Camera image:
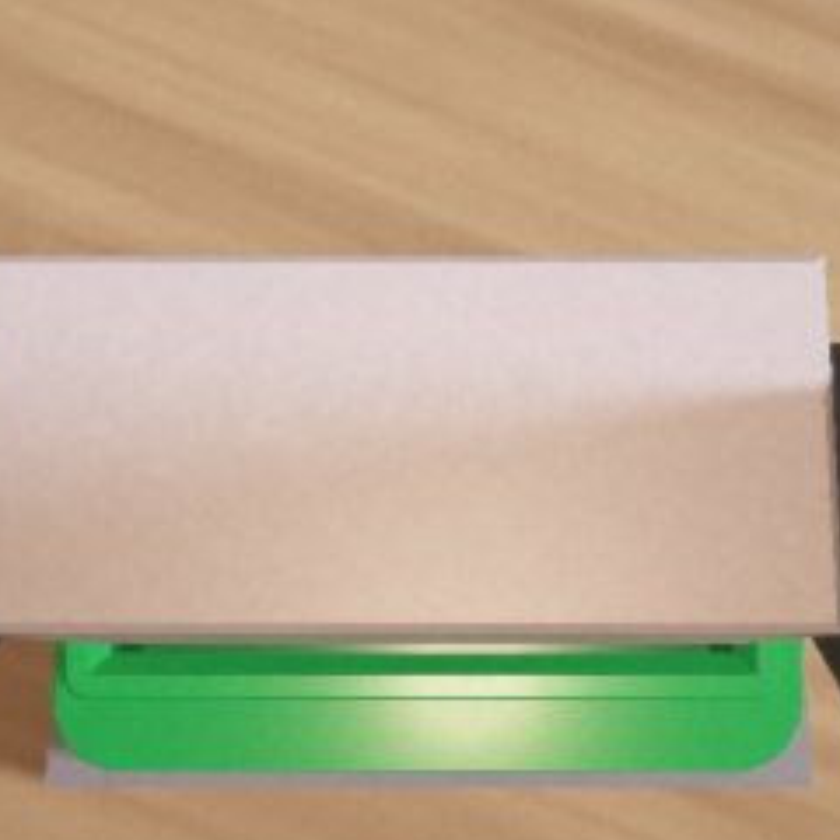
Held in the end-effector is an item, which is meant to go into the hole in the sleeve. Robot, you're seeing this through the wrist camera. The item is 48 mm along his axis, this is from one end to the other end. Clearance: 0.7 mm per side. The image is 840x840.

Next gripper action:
It's lined up and straight, so slide it straight in.
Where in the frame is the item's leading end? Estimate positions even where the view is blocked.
(420, 499)
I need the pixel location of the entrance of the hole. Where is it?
(423, 509)
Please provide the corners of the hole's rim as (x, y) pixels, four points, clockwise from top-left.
(123, 372), (724, 372), (736, 652), (107, 652)
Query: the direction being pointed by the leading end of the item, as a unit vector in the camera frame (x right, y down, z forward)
[0.00, 0.31, 0.95]
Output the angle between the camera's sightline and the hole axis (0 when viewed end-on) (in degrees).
5°
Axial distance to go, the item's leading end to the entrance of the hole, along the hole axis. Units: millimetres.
Can't tell exactly from nearly end-on: probably 0 to 15 mm. A look from the side would help.
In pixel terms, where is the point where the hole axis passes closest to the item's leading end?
(420, 498)
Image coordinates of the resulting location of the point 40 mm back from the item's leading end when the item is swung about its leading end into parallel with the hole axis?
(406, 449)
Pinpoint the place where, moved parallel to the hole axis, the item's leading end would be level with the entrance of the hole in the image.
(423, 510)
